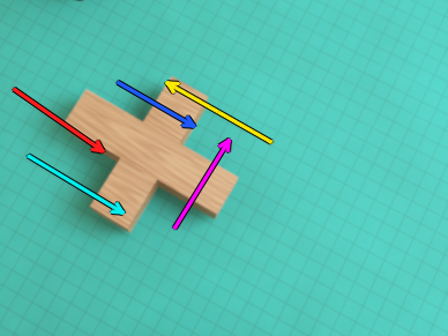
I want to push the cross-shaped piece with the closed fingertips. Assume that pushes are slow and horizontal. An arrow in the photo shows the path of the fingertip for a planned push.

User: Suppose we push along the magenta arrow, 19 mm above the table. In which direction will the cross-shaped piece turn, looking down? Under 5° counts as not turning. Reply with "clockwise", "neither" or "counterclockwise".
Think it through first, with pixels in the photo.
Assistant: The push goes from (175, 227) to (228, 140).
In the photo, it goes mostly up.
The center of mass is at (150, 154).
The push's line passes right of the center of mass.
Pushing up, right of the center of mass, turns it counterclockwise.
Answer: counterclockwise
